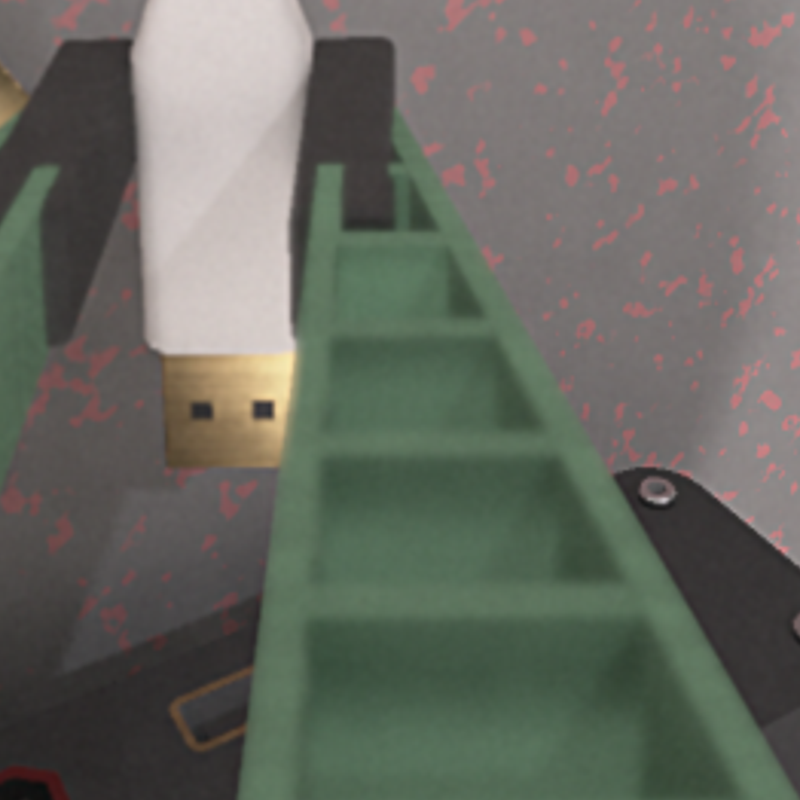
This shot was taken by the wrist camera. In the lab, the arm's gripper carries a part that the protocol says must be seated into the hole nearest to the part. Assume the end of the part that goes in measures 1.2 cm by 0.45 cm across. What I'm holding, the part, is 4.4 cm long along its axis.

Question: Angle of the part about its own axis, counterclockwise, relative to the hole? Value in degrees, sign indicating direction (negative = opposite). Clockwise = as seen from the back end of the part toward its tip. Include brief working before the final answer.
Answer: Across its tip, its midline runs from [169, 453] to [305, 452]
Matched to the hole, that would run from [173, 475] to [298, 431]
So it's rolled about 30° clockwise
So: -30

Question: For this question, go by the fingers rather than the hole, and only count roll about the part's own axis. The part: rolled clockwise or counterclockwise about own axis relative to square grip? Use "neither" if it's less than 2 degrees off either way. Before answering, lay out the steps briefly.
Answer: Across its tip, its midline runs from [169, 453] to [305, 452]
Square in the fingers, that would run from [169, 453] to [305, 452]
So it's rolled about 0°
So: neither

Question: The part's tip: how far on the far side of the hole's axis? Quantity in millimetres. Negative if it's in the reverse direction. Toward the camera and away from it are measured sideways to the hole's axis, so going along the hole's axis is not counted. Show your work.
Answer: Tip at [237, 453], hole at [252, 697]
Gap along the axis ≈ 23.5 mm
Pushed straight in, it lands at [244, 683]
Its miss has a component of 14.6 px to the far side
Scale that way ≈ 8.62 px/mm
Offset = 14.6 / 8.62 = 1.7 mm
So: 1.7

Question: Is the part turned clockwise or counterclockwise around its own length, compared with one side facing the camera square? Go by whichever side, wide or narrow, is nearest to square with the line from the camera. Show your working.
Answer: Across its tip, its midline runs from [169, 453] to [305, 452]
Square to the camera, that would run from [168, 459] to [305, 447]
So it's rolled about 7° clockwise
So: clockwise
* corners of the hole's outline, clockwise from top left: [176, 706], [301, 651], [326, 688], [198, 746]
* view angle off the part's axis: 55 degrees
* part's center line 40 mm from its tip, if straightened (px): [224, 20]
